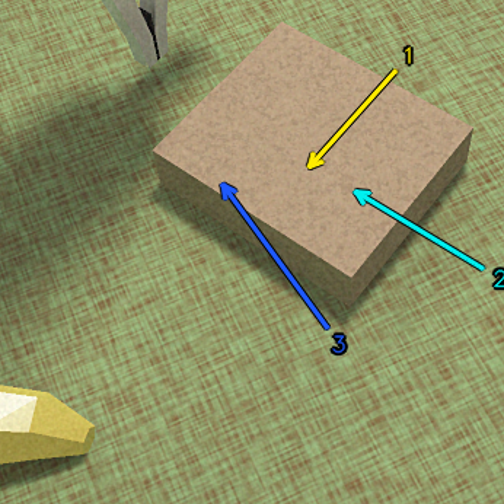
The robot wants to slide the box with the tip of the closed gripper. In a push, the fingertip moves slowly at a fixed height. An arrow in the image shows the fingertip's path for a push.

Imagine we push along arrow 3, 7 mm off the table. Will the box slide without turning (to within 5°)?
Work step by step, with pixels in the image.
The push goes from (327, 327) to (223, 185).
In the image, it goes mostly up.
The center of mass is at (313, 155). Projected to the push's height, it's at (314, 163).
The push's line passes left of the center of mass.
Pushing up, left of the center of mass, turns it clockwise.
Answer: No.
